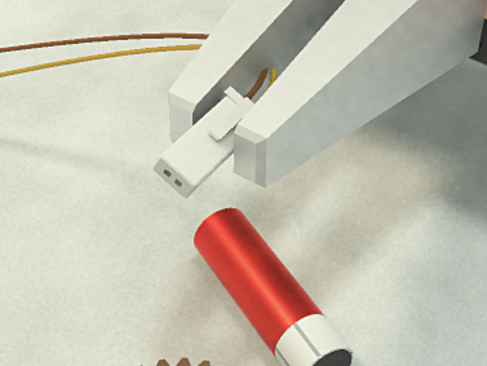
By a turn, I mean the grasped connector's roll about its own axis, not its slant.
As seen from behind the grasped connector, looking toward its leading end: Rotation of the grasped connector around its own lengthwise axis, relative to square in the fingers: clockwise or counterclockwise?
Counterclockwise
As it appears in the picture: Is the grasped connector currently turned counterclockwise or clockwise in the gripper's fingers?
Clockwise
